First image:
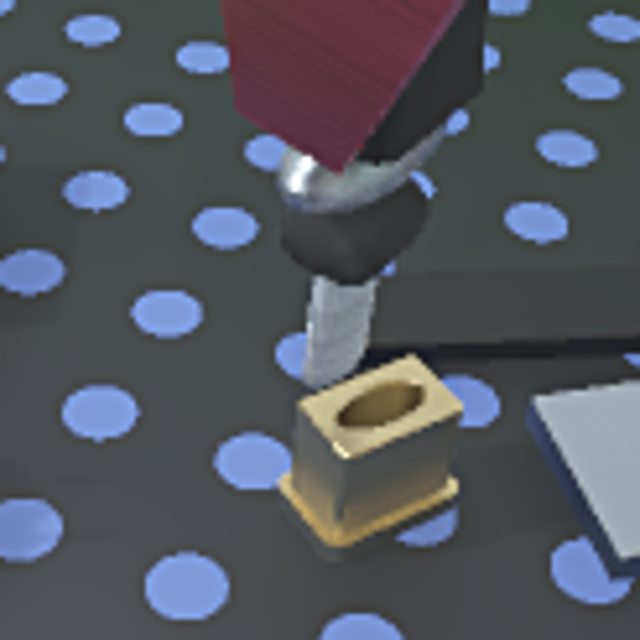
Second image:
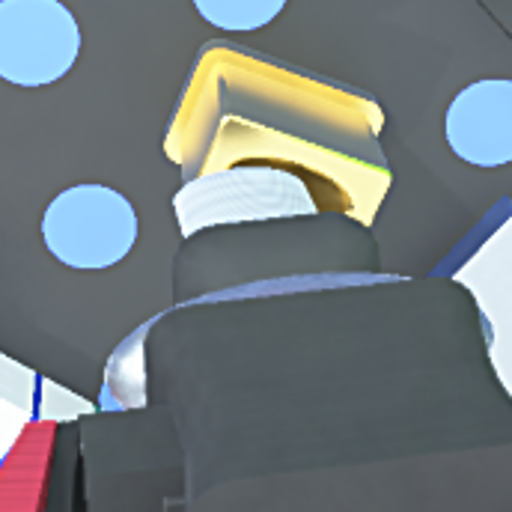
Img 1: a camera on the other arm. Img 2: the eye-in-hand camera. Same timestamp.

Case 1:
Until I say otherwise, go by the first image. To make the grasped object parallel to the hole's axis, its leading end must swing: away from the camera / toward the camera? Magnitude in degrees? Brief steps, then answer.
If it were straight, the grasped object would be seen about 47° from end-on
It's seen about 52° from end-on
Its tail end leans 52 - 47 = 5° away from the camera, so its leading end points toward the camera
So: 5 degrees away

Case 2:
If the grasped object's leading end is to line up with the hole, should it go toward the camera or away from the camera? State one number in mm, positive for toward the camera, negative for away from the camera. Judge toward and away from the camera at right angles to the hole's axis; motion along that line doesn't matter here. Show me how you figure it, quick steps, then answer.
The first image: leading end at (333, 361), hole at (381, 403)
The second image: leading end at (238, 192), hole at (288, 192)
Let g be the gap along the axis, d the offset away from the first image's camera, and s the offset to the right in the first image
s ≈ -8.9 mm
In the first image it looks 5.6 mm out along the axis: 0.72 g + 0.7 d + 0.02 s = 5.6
In the second image it looks -6.3 mm across the axis (right is positive): 0.97 d + 0.24 s = -6.3
Solving: g = 12.2 mm, d = -4.3 mm
So: -4.3

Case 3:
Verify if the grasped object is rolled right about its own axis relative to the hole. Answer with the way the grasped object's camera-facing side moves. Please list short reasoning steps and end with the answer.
Across its leading end, its midline runs from (316, 353) to (351, 369)
Matched to the hole, that would run from (322, 349) to (345, 373)
So it's rolled about 25° right
So: Yes

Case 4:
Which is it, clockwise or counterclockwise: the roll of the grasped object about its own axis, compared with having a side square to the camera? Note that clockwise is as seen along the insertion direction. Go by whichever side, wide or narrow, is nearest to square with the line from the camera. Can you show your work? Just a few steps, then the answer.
Across its leading end, its midline runs from (316, 353) to (351, 369)
Square to the camera, that would run from (313, 358) to (354, 364)
So it's rolled about 25° clockwise
So: Clockwise

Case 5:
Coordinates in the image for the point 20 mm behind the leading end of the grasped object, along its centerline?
(349, 261)

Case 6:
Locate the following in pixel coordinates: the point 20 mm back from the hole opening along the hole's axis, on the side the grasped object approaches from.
(395, 316)

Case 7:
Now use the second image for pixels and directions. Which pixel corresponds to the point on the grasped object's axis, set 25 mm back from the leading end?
(273, 282)

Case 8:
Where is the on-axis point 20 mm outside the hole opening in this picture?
(305, 261)

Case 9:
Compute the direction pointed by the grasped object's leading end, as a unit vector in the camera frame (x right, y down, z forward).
[-0.15, -0.32, 0.93]

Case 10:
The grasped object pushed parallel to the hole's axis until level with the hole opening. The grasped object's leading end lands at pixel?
(232, 154)

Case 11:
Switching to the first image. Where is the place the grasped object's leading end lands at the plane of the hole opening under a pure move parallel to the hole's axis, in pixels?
(327, 413)
